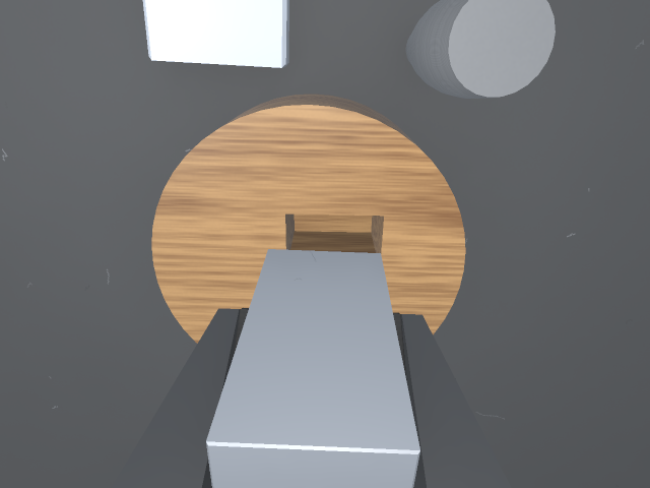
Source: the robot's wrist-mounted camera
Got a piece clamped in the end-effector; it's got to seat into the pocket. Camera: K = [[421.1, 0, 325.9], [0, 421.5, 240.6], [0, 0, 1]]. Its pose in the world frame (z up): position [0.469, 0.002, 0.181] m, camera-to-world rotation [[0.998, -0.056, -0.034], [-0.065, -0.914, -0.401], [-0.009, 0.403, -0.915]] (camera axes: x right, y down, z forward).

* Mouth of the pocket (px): (333, 243)
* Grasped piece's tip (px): (323, 280)
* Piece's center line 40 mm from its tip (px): (316, 414)
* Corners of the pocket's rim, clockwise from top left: (285, 213), (384, 215), (379, 270), (286, 268)
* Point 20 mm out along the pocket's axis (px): (334, 276)
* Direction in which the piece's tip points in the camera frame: [0.02, -0.44, 0.90]
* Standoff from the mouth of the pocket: 21 mm
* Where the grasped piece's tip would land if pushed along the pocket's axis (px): (324, 244)
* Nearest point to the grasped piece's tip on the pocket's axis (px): (334, 278)
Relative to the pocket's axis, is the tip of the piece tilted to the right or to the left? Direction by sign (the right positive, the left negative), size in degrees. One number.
1
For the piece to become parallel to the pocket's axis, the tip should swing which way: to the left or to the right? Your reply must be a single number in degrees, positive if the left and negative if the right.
1
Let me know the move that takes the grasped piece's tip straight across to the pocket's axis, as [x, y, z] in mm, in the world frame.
[2.7, 0.3, 0.0]
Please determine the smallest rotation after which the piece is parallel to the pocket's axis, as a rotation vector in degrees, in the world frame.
[-2, 1, 0]
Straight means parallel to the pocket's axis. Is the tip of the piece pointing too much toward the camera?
Yes
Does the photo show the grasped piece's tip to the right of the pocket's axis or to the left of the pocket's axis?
Left
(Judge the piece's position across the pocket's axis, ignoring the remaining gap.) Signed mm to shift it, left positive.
-3 mm
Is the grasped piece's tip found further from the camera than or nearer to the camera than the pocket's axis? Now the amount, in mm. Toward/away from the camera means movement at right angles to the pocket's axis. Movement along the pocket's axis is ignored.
0 mm
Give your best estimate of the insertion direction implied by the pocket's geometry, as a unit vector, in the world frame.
[0.00, 0.00, -1.00]
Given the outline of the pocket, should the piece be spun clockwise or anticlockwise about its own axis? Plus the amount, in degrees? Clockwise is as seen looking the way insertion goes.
Anticlockwise, 1°
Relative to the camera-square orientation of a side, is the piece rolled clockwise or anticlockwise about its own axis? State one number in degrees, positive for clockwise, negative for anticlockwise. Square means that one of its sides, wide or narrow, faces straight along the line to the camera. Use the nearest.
-1
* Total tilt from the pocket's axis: 2°
